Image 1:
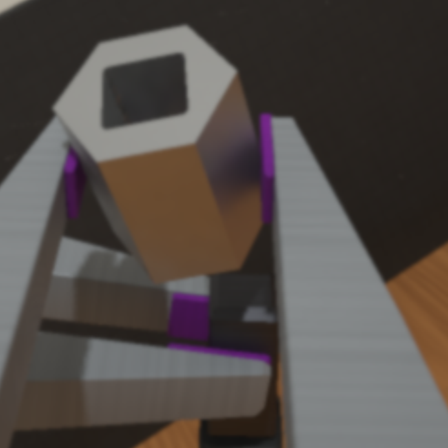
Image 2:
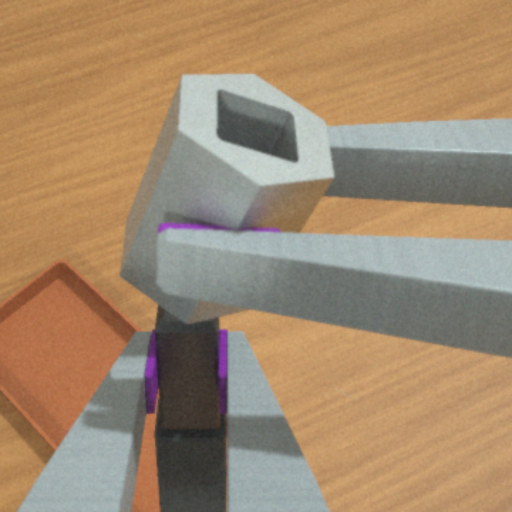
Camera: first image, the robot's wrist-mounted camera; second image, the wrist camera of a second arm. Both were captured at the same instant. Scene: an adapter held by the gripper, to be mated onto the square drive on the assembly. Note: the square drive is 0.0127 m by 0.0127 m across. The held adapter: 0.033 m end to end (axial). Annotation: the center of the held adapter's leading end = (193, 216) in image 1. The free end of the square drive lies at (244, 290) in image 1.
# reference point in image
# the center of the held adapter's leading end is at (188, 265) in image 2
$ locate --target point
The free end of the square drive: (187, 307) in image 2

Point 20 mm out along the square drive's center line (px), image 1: (247, 194)
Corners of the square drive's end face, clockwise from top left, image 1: (215, 271), (273, 273), (275, 309), (214, 308)
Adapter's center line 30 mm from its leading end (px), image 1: (148, 101)
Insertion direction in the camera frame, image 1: [-0.01, 0.92, 0.38]
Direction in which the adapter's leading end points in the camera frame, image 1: [0.21, 0.71, 0.68]
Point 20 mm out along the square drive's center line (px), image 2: (184, 220)
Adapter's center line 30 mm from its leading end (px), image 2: (250, 138)
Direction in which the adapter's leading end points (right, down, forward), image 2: [-0.36, 0.63, 0.69]
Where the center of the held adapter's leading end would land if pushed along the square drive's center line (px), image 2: (190, 335)
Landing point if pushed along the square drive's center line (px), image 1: (192, 292)
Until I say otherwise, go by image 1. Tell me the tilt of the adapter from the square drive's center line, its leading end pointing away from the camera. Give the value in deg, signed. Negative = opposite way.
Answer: 21
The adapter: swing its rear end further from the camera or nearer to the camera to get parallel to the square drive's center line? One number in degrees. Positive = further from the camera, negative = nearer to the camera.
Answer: 21
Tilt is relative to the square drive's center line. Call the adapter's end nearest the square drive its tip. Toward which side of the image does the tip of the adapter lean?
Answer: Right
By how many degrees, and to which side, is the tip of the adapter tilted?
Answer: 13° to the right
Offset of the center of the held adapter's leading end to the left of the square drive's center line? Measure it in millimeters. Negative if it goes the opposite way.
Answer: 9.2
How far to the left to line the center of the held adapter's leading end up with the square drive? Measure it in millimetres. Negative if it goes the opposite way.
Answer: -9.2
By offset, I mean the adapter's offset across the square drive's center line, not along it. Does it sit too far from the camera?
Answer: No.
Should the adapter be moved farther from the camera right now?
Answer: Yes
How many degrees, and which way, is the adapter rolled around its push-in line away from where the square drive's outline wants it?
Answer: 3° counterclockwise.
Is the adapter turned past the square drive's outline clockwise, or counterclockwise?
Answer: counterclockwise
